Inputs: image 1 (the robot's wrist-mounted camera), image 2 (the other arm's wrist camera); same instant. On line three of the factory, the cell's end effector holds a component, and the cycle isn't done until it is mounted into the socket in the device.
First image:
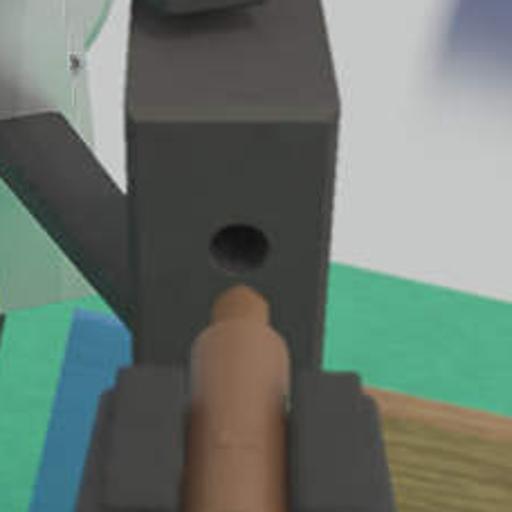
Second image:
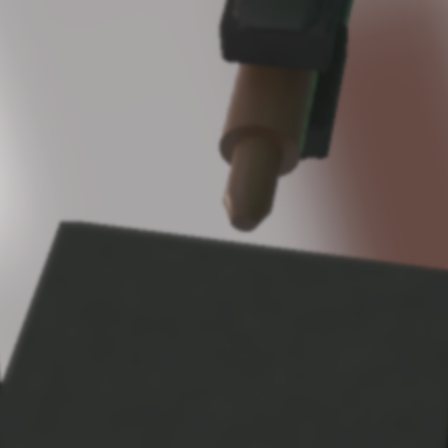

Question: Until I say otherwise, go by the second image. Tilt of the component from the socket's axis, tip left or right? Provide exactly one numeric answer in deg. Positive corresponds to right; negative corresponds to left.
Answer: 2

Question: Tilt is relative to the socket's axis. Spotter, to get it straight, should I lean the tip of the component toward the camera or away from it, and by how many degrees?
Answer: Toward the camera, 3°

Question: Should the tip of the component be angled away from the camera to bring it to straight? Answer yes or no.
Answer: no
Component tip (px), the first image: (240, 297)
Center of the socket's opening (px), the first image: (238, 249)
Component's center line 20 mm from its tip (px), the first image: (237, 422)
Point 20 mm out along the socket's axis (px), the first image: (245, 364)
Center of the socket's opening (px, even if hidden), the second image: (236, 304)
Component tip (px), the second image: (243, 224)
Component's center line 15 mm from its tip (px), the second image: (266, 121)
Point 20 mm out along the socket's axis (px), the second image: (271, 165)
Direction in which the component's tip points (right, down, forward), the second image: [-0.19, 0.83, -0.52]
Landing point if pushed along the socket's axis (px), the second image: (222, 302)
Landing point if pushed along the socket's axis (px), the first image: (237, 239)

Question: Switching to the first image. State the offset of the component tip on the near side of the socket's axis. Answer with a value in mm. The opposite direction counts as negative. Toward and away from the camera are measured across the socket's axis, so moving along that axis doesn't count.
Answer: 1.4

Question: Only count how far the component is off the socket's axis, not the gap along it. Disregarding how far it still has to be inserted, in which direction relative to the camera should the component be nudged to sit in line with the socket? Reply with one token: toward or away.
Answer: away
